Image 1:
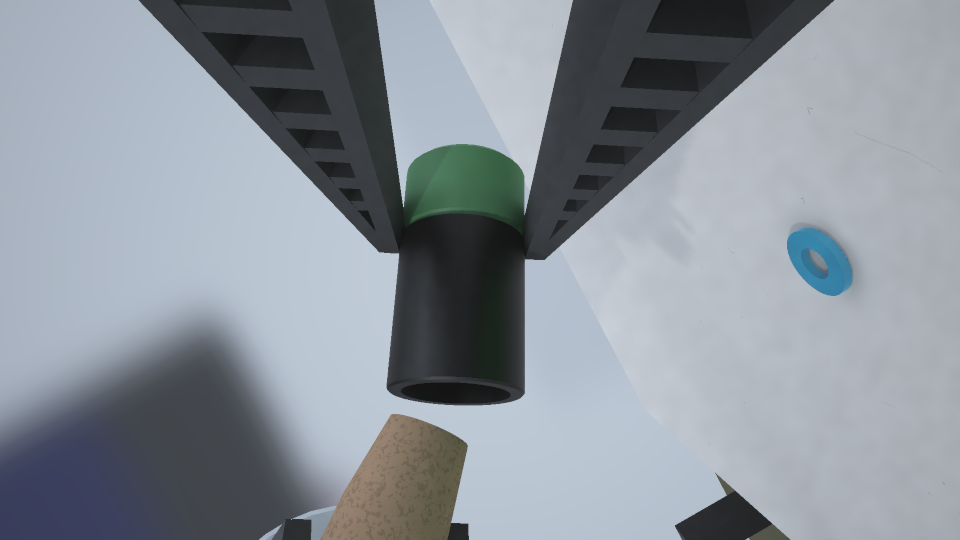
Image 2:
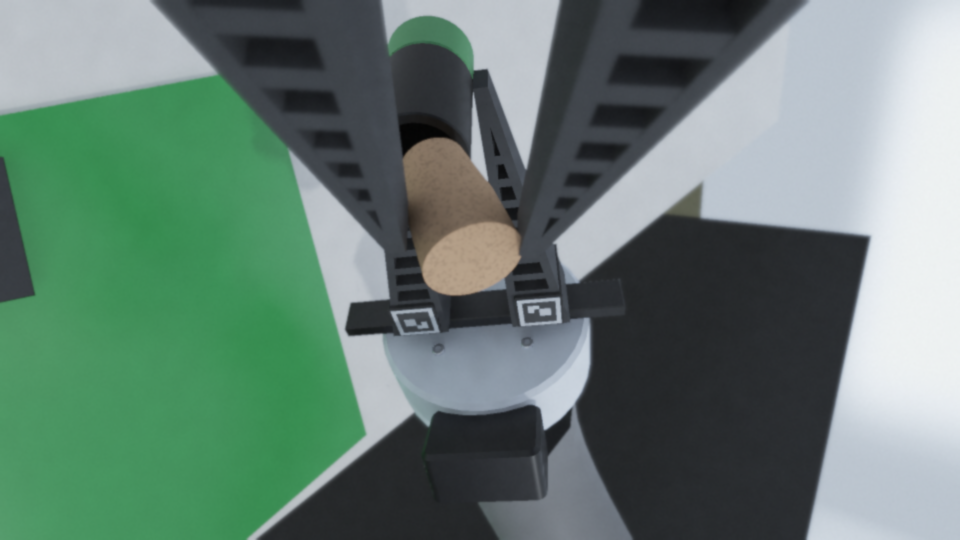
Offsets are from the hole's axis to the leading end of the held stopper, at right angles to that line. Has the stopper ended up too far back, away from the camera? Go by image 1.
Yes
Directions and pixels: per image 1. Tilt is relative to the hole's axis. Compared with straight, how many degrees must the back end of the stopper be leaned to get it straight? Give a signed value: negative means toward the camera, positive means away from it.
+3.5°
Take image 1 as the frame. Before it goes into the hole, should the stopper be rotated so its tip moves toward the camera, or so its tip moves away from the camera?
It should be rotated so its tip moves toward the camera.
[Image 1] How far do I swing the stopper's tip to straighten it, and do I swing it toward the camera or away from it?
3.5°, toward the camera
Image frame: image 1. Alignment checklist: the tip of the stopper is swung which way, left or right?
right
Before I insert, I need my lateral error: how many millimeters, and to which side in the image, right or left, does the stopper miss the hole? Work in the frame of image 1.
4.4 mm, left
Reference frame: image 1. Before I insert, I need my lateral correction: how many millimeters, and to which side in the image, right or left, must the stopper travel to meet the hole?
4.4 mm, right
